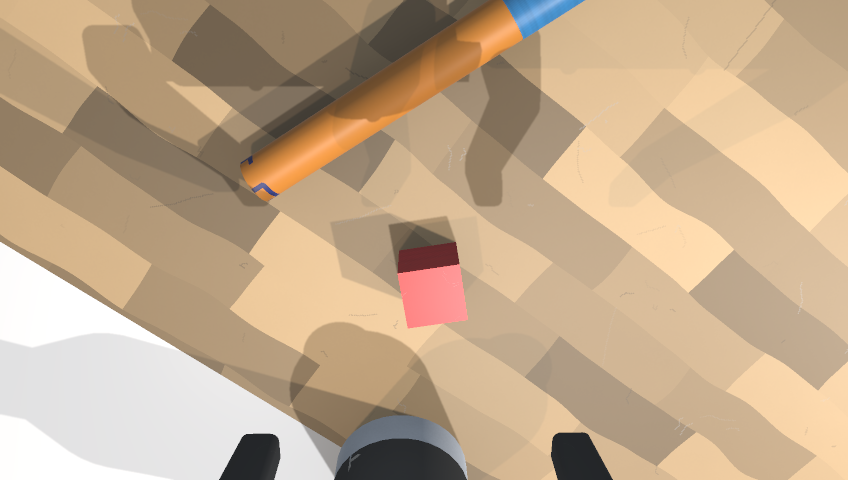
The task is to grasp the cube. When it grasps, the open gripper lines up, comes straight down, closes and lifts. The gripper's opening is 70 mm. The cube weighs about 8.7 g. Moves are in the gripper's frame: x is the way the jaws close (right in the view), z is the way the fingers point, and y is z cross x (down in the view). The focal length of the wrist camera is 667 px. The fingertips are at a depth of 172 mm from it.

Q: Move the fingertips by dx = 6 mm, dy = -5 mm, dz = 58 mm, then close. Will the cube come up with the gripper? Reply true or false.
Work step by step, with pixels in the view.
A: Open fingertips: (329, 323) and (537, 323)
Their height above the table: 29 mm
Way in: clear.
Between the pads: nothing. They close 8 mm short of it.
Answer: false

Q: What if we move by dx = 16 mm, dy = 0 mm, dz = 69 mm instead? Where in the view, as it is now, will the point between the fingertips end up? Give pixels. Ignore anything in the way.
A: (460, 322)

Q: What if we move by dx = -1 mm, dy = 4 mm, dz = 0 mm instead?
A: (410, 461)

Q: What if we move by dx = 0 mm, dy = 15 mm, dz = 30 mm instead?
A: (416, 424)

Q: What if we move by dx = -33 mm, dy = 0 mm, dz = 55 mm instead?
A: (318, 342)

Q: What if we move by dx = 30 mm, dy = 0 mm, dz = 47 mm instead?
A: (508, 354)

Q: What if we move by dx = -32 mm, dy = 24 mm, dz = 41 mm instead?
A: (317, 428)

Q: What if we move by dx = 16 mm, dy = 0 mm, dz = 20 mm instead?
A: (471, 403)
